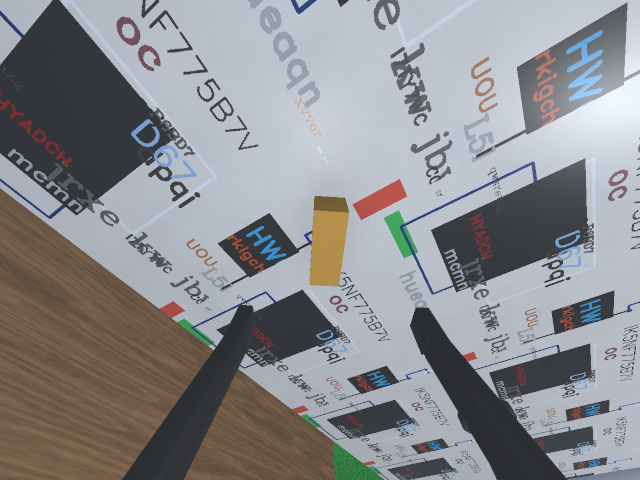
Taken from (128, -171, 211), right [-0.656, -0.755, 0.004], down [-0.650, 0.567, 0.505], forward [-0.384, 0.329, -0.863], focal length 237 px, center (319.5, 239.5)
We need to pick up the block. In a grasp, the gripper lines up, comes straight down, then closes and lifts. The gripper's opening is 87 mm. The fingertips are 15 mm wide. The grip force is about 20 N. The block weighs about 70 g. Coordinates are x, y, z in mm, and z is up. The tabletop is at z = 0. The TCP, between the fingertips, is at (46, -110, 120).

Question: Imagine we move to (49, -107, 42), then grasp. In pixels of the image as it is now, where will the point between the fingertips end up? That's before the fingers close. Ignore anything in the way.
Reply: (323, 242)

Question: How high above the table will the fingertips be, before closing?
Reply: 42 mm

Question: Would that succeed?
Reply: No.

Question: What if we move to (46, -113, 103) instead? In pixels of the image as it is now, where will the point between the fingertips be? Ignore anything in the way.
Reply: (335, 292)

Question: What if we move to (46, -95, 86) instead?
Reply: (314, 287)
